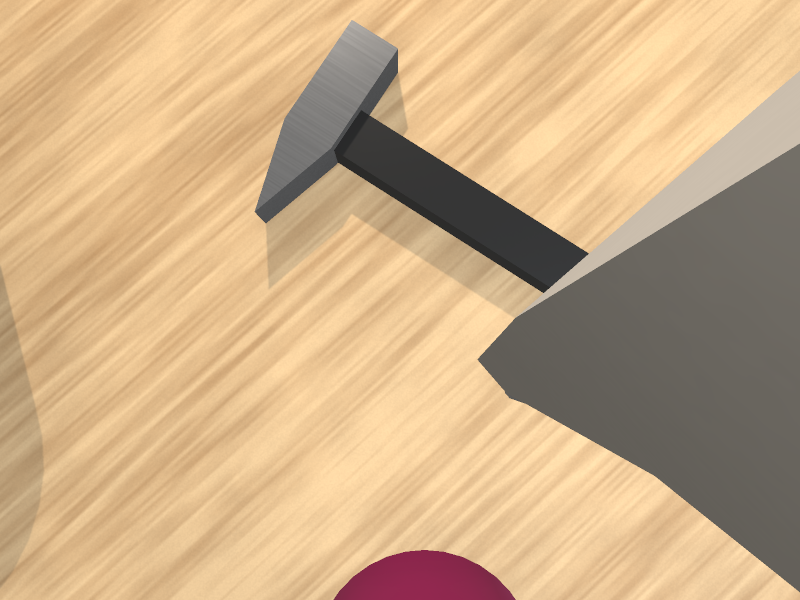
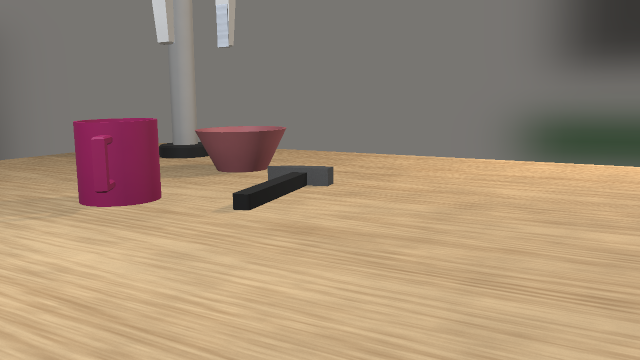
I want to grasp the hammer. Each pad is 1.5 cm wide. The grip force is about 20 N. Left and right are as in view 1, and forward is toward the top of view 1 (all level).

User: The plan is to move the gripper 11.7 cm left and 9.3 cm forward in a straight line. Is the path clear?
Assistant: Yes
